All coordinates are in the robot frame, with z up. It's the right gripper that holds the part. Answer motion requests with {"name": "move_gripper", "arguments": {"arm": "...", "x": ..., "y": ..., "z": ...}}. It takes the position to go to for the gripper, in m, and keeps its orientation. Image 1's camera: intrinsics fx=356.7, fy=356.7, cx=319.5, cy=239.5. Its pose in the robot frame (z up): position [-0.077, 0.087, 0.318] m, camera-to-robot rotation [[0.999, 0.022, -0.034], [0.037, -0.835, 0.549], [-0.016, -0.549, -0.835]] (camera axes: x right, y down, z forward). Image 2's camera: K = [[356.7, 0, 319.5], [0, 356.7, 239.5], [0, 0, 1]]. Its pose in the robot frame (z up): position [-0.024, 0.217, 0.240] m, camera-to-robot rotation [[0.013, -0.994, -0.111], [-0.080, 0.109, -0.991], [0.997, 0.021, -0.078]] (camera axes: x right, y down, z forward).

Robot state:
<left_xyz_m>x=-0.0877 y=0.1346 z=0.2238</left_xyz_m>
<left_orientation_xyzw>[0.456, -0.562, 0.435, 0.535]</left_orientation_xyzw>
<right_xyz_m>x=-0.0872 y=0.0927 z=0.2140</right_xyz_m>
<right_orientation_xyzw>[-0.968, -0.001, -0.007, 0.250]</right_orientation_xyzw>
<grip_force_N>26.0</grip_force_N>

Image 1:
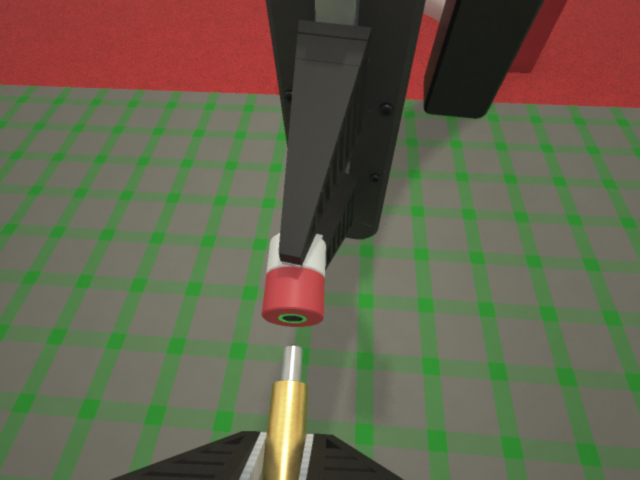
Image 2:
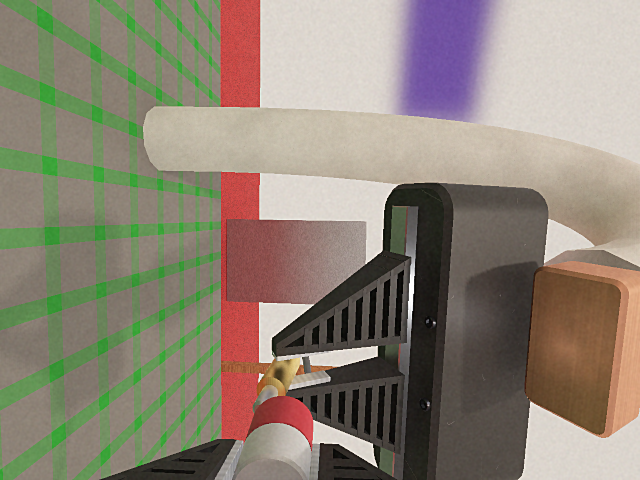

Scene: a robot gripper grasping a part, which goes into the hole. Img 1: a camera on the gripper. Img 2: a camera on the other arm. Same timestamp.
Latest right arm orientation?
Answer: [-0.968, -0.001, -0.007, 0.250]
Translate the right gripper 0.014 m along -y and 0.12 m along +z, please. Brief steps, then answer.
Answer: Now at x=-0.0872 y=0.0927 z=0.2140
Move by x=0.0000 y=-0.0140 z=0.1200
x: -0.0872 + 0.0000 = -0.0872
y: 0.0927 - 0.0140 = 0.0787
z: 0.2140 + 0.1200 = 0.3340
Final answer: {"name": "move_gripper", "arguments": {"arm": "right", "x": -0.0872, "y": 0.0787, "z": 0.3340}}
